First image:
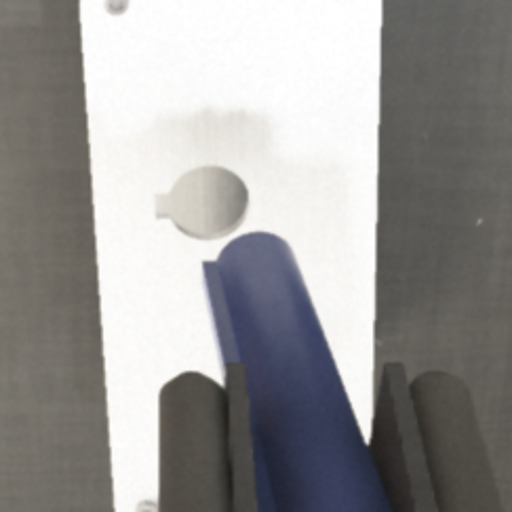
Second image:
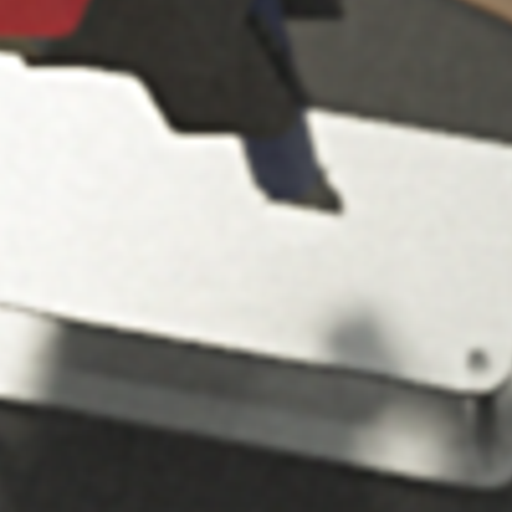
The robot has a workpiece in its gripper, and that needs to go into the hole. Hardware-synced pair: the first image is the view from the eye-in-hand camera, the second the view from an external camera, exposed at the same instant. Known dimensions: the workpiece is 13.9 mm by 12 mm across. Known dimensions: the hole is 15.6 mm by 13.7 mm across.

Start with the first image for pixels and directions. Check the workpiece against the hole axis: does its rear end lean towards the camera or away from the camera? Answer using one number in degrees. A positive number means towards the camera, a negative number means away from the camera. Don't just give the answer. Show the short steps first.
Tip at (255, 267)
30 mm back along its center line: (300, 414)
If it were straight, that would be at (289, 407)
The difference has a component of 9.7 px away from the camera
At about 7.22 px/mm, that's 9.7 / 7.22 = 1.3 mm
Its rear end leans asin(1.3 / 30) = 2° that way, so its tip points towards the camera
Answer: -2

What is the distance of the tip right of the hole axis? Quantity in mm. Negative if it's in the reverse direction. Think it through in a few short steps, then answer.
Tip at (255, 267), hole at (208, 203)
Gap along the axis ≈ 20.0 mm
Pushed straight in, it lands at (240, 201)
Its miss has a component of 31.2 px right
Scale that way ≈ 6.14 px/mm
Offset = 31.2 / 6.14 = 5.1 mm
Answer: 5.1

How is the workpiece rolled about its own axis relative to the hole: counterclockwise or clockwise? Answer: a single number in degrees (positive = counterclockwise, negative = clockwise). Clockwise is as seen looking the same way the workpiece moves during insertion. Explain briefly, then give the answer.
Across its tip, its midline runs from (207, 269) to (303, 265)
Matched to the hole, that would run from (207, 271) to (303, 263)
So it's rolled about 3° clockwise
Answer: -3

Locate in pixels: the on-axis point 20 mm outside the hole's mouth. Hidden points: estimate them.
(220, 270)

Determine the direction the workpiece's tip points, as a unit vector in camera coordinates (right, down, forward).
[-0.08, -0.32, 0.94]

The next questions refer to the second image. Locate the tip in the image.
(284, 168)

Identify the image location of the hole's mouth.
(303, 209)

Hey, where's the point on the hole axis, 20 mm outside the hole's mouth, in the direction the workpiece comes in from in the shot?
(292, 142)

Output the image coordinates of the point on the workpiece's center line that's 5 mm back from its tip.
(280, 152)

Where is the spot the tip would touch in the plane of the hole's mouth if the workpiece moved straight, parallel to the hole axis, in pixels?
(296, 235)

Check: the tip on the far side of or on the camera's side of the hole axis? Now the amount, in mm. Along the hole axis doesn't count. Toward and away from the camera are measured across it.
Camera's side, 4.7 mm

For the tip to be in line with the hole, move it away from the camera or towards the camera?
Away
